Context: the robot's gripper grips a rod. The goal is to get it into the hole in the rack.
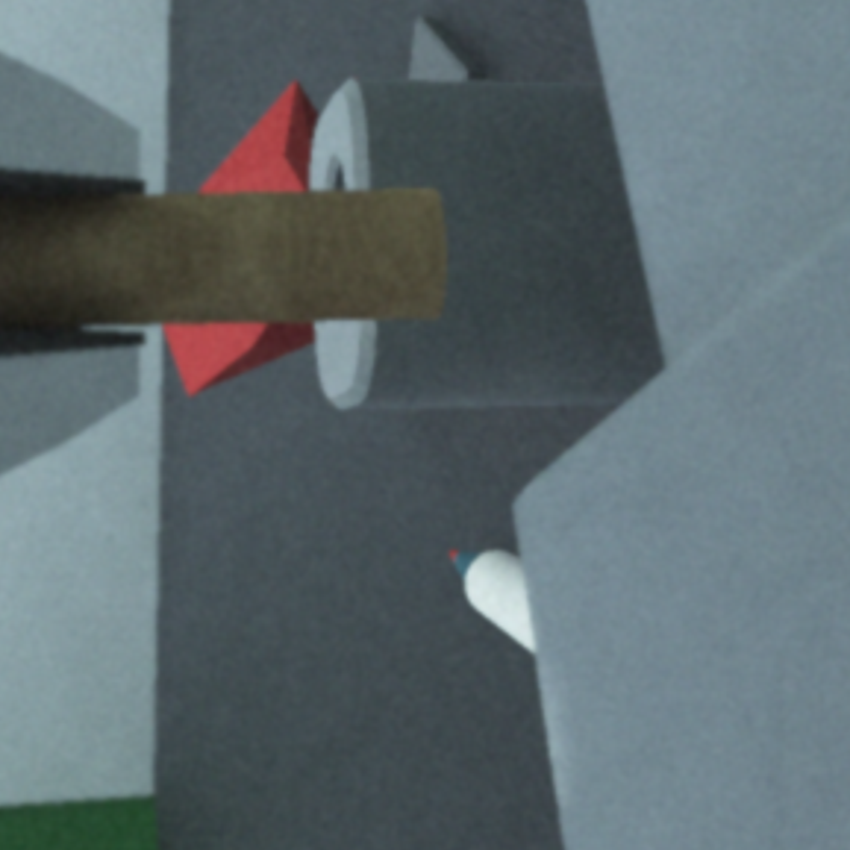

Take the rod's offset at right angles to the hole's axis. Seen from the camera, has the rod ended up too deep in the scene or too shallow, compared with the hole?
Too shallow
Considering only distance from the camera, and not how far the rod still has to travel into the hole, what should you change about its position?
Move it farther from the camera
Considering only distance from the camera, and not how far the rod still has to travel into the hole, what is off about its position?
It is too close to the camera
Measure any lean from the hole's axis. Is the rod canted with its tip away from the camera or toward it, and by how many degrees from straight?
Tip toward the camera, 6°
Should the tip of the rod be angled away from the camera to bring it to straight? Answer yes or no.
yes
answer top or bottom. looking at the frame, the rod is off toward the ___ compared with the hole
bottom
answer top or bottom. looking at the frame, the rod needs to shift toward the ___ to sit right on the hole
top
